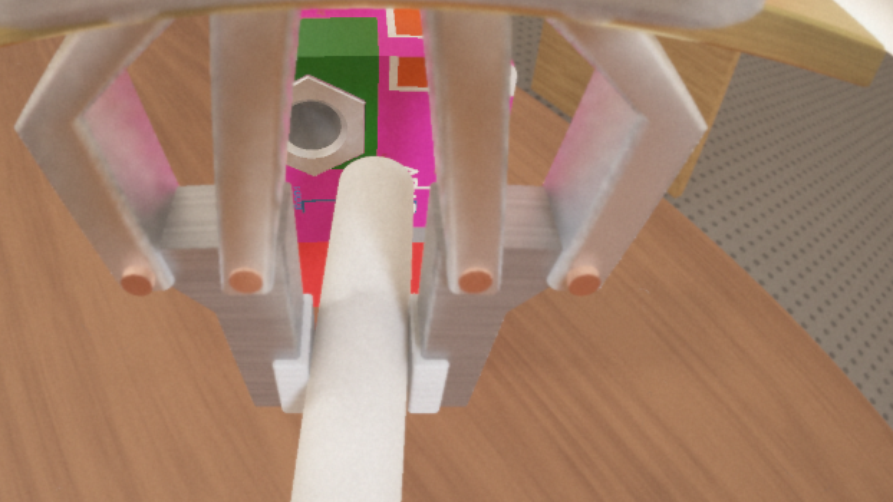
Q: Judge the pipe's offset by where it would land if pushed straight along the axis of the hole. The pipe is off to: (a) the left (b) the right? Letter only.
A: b
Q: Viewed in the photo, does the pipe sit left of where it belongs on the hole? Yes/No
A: No
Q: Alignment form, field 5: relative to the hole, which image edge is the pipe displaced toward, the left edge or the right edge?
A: Right edge
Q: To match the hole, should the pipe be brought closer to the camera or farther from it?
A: Farther
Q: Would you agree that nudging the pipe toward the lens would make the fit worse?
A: Yes
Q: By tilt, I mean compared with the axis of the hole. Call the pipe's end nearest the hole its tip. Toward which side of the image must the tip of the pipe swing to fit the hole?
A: Left
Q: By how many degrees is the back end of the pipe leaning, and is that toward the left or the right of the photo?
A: 4°, toward the left.
